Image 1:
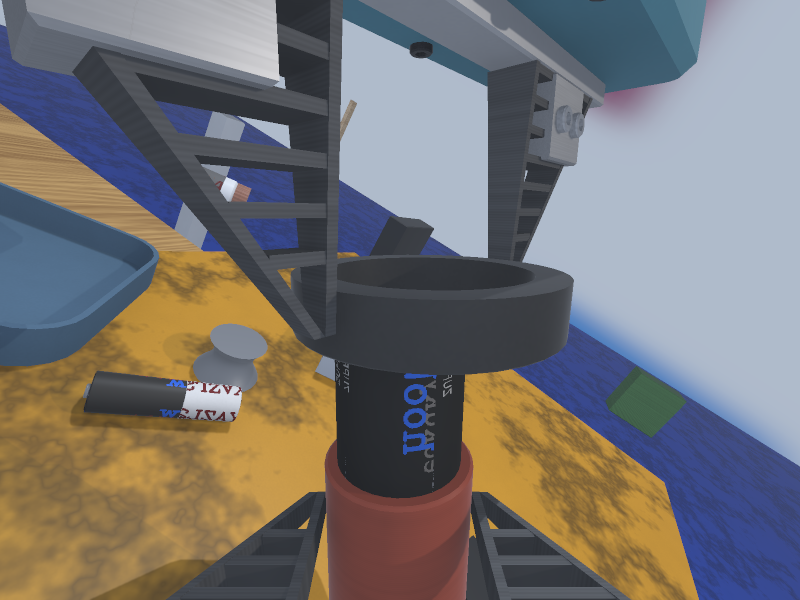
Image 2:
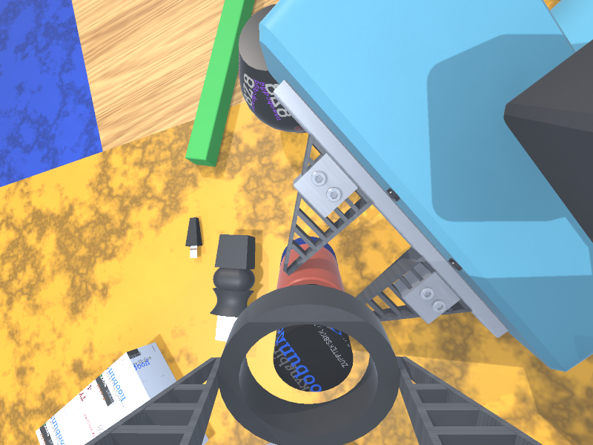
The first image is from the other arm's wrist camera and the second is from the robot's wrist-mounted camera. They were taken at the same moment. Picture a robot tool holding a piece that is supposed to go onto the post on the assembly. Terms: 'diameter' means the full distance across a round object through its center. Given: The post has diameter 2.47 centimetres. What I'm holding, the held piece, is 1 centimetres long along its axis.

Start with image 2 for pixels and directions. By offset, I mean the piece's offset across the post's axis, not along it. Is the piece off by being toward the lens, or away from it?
Toward the lens, 4.9 mm.

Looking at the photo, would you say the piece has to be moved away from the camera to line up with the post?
Yes

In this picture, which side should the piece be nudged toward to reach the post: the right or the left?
It should be nudged toward the right.

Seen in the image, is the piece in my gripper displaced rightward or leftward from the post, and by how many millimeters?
Leftward, 1.6 mm
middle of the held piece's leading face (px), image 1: [427, 321]
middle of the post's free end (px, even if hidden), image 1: [400, 336]
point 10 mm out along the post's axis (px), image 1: [401, 284]
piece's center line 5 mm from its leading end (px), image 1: [427, 294]
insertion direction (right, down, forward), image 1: [-0.01, 0.98, 0.21]
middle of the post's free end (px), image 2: [313, 360]
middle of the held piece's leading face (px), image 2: [307, 355]
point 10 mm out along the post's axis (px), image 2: [314, 388]
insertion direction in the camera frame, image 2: [0.03, -0.28, 0.96]
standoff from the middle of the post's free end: 3.6 mm
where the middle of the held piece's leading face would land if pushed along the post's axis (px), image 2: [307, 347]
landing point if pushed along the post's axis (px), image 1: [426, 340]
